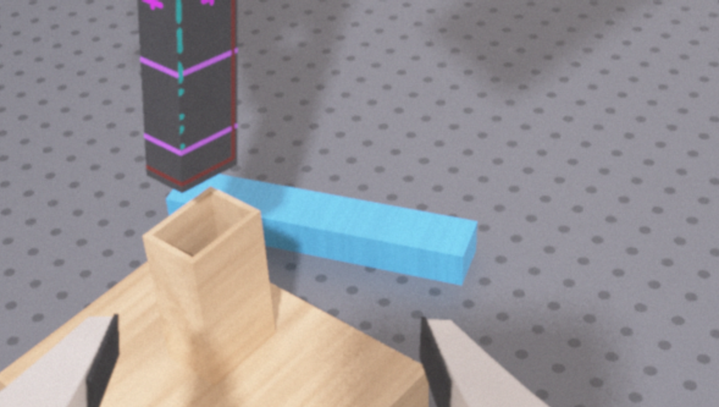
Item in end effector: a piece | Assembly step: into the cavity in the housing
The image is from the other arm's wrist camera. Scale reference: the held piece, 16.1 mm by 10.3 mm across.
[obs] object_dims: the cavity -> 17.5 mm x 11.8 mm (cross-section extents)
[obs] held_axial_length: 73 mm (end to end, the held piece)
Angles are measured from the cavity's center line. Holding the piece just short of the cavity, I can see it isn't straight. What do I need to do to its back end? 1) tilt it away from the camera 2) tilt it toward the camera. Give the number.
2

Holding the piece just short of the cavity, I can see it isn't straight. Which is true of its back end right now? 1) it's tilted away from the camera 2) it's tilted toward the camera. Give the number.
1

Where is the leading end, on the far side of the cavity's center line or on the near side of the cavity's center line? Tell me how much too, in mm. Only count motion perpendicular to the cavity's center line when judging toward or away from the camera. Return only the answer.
far side, 6 mm

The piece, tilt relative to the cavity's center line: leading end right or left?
left

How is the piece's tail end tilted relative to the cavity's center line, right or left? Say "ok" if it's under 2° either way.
right

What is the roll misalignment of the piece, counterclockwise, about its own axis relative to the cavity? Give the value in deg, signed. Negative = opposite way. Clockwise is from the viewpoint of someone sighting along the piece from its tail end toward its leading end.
0

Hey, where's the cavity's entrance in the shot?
[201, 223]

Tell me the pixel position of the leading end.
[192, 171]

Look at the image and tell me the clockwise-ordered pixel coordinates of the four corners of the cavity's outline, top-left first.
[151, 235], [210, 191], [251, 211], [192, 257]

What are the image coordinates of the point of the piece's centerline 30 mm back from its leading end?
[188, 34]

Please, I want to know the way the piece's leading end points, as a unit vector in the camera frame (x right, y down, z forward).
[-0.04, 0.81, 0.59]

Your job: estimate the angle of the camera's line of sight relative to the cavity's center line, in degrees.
51°

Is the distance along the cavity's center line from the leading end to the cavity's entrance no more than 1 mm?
no

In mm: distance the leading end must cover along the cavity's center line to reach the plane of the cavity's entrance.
9 mm

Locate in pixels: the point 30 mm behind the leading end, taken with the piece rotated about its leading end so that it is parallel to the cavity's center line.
[170, 43]

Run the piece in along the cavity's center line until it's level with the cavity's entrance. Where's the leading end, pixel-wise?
[198, 205]
